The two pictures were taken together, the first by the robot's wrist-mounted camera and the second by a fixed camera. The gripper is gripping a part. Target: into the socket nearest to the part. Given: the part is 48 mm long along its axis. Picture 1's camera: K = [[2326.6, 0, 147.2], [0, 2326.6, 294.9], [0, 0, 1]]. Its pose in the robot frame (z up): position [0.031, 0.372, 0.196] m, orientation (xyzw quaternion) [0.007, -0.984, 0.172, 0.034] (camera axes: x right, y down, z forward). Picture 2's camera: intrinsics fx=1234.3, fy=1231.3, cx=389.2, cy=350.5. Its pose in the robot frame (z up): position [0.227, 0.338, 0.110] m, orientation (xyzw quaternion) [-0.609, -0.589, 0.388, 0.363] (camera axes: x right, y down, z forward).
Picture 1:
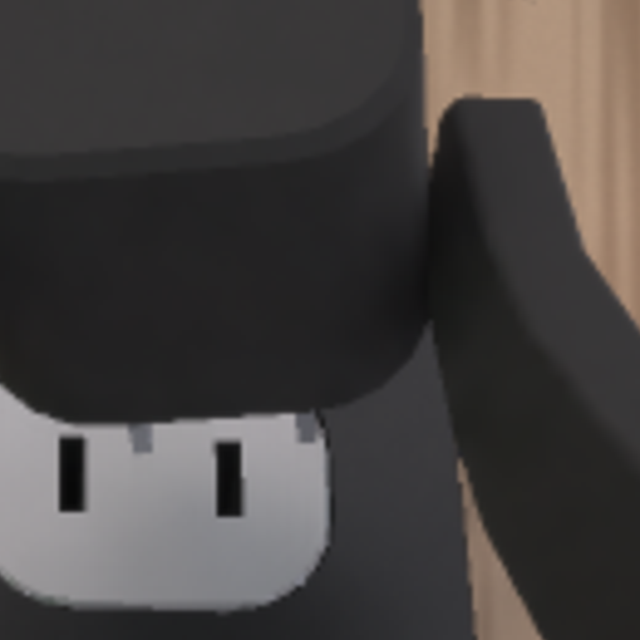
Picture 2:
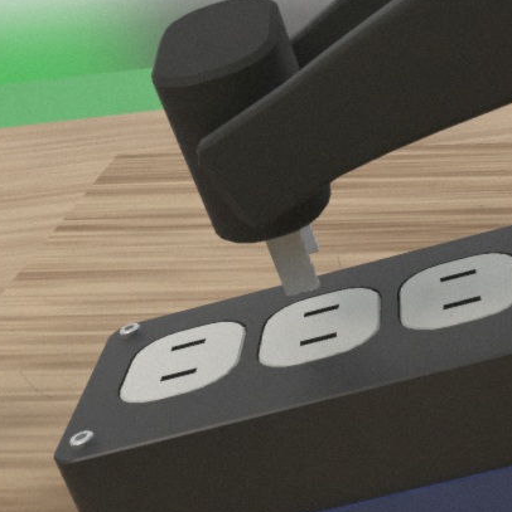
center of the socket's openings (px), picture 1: [151, 476]
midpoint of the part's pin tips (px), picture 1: [224, 415]
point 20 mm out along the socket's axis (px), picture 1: [170, 346]
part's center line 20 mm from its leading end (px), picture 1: [200, 275]
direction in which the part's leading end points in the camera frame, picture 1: [0.11, 0.54, 0.84]
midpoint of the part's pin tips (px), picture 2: [303, 272]
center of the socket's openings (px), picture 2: [319, 324]
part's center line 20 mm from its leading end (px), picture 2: [269, 181]
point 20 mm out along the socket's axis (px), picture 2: [287, 227]
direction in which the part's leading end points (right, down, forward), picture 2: [0.26, 0.77, 0.58]
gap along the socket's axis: 8.9 mm
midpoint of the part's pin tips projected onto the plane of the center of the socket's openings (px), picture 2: [317, 314]
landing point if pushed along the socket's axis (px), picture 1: [214, 469]

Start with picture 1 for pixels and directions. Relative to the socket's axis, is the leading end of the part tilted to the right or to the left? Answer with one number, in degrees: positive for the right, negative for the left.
10.3

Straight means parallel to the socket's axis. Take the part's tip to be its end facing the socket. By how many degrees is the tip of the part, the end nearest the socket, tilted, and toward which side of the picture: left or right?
10.3° to the right

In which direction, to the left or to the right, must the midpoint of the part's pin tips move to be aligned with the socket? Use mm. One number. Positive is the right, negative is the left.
-4.9

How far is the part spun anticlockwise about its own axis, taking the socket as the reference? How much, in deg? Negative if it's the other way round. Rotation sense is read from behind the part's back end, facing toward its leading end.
0.2

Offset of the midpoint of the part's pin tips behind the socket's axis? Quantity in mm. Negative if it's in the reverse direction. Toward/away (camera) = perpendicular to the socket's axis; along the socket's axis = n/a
1.6

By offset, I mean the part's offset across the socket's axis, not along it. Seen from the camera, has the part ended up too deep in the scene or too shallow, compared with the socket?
Too deep

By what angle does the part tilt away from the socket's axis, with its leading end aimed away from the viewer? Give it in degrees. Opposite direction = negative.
1.7

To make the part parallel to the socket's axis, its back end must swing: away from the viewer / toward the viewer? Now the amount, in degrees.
1.7° away
